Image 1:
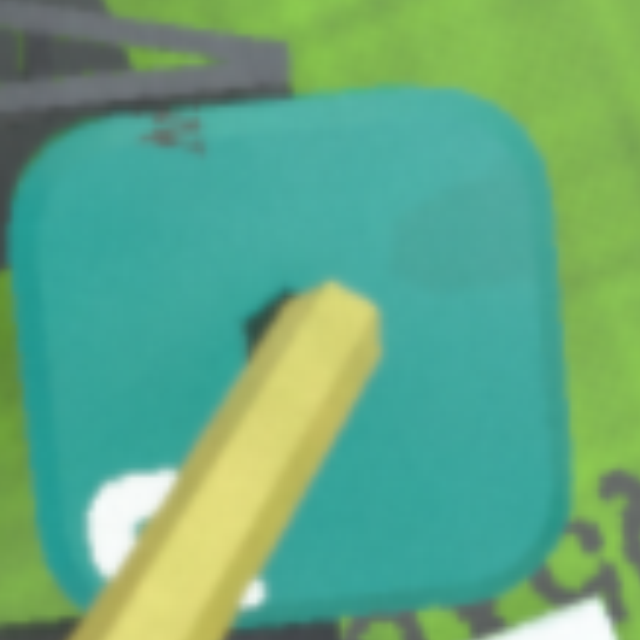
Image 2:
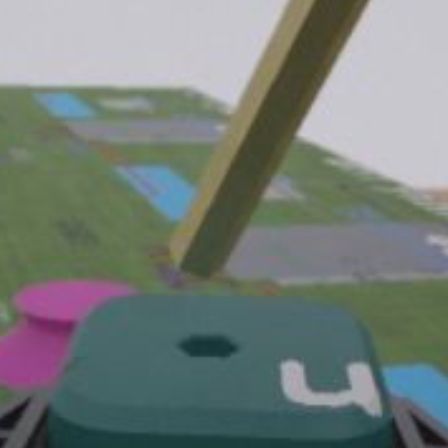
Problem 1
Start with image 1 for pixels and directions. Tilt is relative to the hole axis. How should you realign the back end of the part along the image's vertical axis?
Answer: Tilt it up
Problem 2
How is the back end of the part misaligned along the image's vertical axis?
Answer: Tilted down
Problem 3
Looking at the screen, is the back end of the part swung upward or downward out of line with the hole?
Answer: downward
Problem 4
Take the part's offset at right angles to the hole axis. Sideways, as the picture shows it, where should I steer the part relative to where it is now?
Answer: Further left
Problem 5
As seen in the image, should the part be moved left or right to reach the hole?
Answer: Left
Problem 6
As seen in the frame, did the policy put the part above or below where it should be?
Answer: Above
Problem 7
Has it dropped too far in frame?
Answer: No
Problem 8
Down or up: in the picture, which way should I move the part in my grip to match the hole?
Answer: down
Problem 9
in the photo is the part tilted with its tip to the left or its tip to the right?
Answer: right
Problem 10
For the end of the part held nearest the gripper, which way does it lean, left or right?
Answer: left
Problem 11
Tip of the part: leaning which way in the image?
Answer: Right
